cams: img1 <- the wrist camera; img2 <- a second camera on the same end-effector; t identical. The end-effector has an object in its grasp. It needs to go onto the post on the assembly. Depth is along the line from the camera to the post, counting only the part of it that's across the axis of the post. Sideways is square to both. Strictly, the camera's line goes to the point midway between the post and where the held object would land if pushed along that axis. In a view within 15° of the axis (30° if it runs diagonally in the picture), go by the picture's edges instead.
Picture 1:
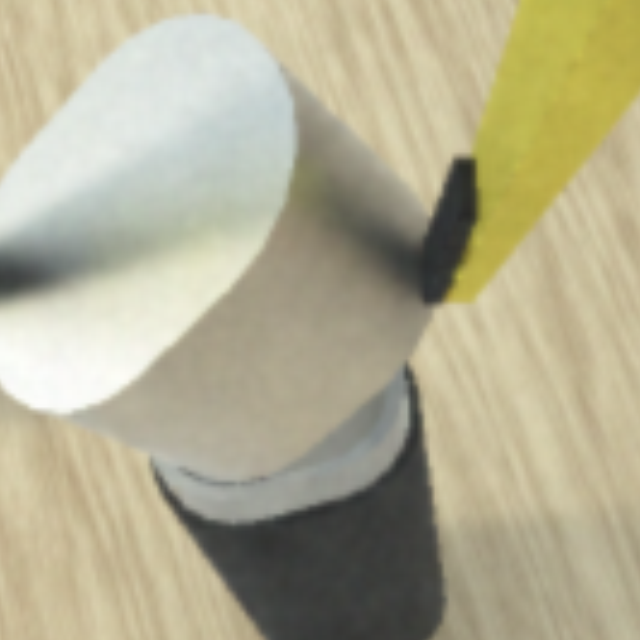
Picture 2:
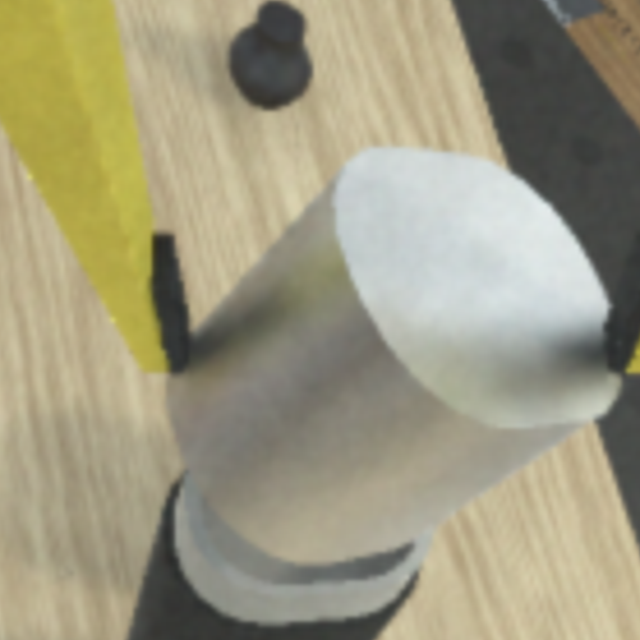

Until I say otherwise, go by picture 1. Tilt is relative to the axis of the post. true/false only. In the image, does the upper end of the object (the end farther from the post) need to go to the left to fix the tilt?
false
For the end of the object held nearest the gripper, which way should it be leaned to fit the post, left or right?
right
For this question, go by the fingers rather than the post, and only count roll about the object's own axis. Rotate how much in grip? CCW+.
-30°
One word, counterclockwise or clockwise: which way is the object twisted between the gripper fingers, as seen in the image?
counterclockwise
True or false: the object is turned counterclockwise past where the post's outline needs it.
True
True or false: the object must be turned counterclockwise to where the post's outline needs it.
False
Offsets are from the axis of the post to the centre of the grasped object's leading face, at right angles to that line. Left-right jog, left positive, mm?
5 mm
